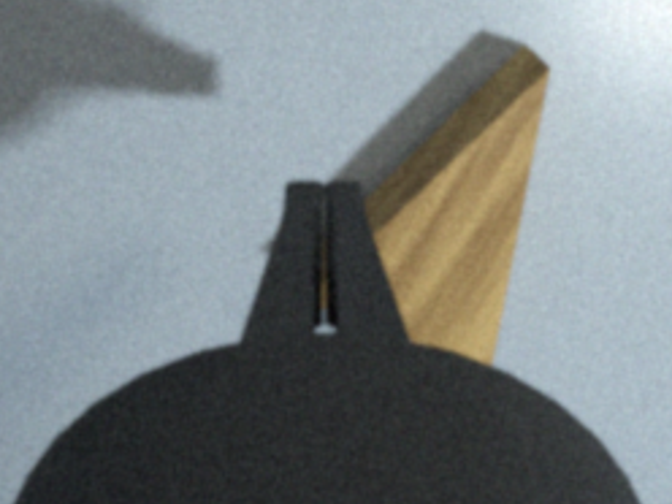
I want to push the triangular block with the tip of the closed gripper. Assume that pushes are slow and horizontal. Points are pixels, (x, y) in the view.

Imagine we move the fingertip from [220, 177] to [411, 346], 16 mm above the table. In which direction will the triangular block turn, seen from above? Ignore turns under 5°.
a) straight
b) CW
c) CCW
c
